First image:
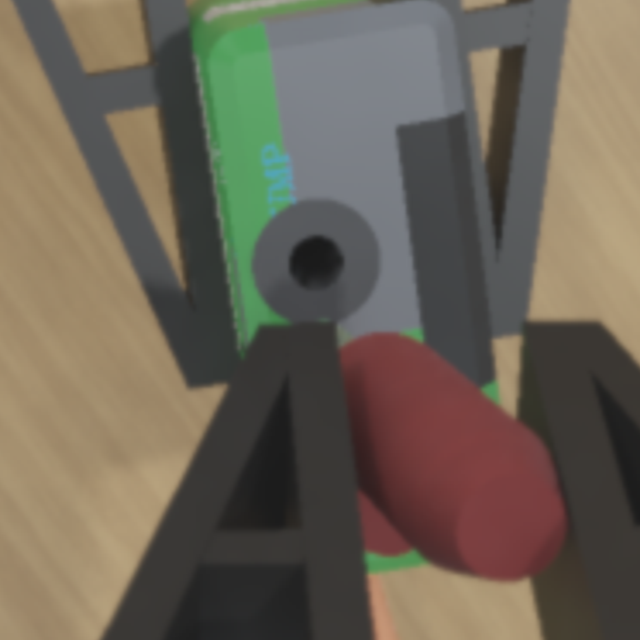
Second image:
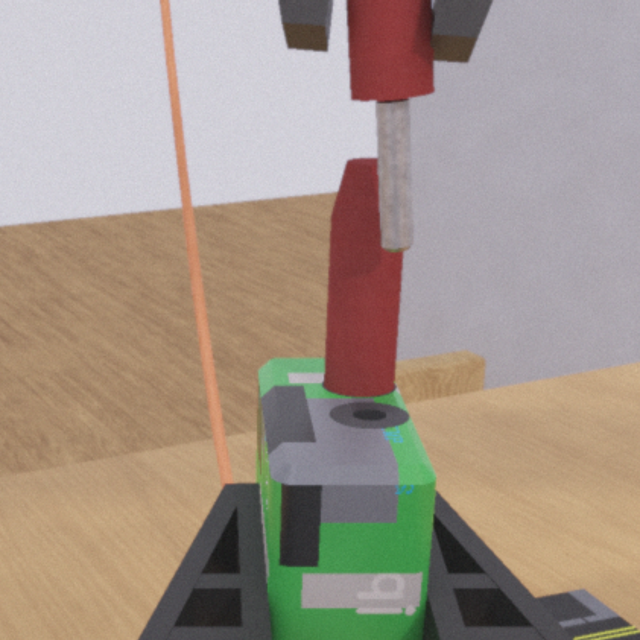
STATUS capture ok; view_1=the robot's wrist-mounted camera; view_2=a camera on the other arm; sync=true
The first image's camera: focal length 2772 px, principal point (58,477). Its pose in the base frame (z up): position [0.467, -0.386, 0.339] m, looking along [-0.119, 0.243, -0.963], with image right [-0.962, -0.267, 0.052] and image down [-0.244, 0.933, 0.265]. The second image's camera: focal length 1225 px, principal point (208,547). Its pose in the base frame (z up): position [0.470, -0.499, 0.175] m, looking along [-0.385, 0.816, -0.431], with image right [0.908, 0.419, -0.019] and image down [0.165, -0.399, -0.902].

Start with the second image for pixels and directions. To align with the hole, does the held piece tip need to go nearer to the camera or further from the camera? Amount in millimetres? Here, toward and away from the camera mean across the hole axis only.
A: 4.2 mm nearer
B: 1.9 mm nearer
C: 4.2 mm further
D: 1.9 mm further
B

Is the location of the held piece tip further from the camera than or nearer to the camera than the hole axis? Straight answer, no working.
Further

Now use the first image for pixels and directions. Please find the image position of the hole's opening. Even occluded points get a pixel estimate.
(316,262)

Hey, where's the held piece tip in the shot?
(320,345)

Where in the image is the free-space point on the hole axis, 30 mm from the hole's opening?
(369,346)

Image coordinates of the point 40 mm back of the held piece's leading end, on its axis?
(472,491)

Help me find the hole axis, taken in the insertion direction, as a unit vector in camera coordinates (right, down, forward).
[-0.03, -0.27, 0.96]

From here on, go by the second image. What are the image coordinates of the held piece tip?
(397,249)

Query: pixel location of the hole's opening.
(369,415)

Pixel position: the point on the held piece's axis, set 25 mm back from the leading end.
(389,31)

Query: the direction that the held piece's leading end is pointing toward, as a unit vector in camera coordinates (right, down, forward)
[0.10, 0.90, 0.42]

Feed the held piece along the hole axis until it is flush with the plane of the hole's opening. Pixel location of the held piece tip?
(386,411)

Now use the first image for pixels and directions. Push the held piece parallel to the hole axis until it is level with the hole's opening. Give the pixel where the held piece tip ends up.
(288,287)

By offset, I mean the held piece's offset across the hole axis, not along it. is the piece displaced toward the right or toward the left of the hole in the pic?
toward the left

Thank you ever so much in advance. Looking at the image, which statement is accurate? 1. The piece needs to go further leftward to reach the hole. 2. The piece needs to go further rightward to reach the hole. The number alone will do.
2
